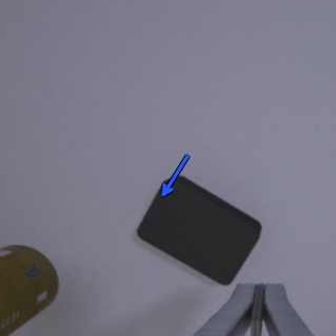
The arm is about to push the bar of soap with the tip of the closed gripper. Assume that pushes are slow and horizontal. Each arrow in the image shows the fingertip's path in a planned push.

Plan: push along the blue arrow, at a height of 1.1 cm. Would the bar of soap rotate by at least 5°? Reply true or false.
true
